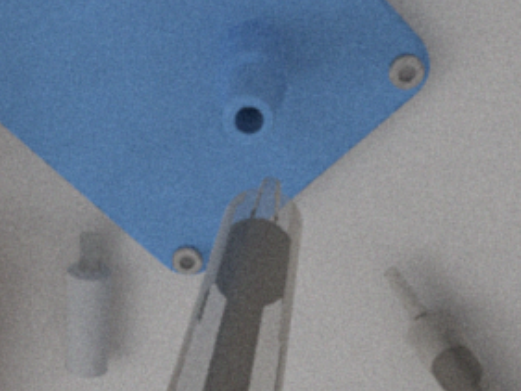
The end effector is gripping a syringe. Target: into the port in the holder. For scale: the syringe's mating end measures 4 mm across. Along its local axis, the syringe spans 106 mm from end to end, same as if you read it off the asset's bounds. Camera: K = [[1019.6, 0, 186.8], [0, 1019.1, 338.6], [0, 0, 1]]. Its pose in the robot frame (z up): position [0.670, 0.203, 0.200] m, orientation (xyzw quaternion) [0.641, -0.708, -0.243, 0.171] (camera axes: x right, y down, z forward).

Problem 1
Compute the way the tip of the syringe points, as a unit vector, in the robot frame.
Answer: [-0.14, -0.06, -0.99]
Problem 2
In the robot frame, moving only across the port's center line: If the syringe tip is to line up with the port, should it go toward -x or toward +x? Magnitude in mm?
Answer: 4 mm +x
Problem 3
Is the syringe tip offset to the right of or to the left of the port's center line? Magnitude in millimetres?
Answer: 4 mm right
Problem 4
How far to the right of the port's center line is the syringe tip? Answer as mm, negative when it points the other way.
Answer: 4
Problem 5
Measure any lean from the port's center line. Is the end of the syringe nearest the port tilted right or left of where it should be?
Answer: right
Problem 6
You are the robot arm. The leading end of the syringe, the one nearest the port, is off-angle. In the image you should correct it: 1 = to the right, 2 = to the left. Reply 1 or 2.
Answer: 2
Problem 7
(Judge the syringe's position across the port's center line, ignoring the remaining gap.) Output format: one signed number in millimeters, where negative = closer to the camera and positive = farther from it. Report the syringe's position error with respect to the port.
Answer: 4
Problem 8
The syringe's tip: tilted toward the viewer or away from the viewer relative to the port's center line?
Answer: Away
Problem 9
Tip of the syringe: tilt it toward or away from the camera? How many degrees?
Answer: Toward, 8°
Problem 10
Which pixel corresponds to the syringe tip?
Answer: (270, 186)
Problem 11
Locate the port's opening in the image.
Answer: (249, 120)
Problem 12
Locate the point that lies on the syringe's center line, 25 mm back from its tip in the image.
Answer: (257, 245)
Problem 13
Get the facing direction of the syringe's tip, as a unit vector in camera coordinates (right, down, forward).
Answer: [0.14, -0.45, 0.88]
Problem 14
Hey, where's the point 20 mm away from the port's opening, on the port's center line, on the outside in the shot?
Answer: (246, 171)
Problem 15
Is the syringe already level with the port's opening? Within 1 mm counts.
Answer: No
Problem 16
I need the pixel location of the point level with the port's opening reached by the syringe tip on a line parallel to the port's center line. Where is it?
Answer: (270, 142)
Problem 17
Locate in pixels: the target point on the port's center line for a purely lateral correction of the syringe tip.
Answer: (247, 162)
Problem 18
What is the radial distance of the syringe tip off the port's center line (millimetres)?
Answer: 5
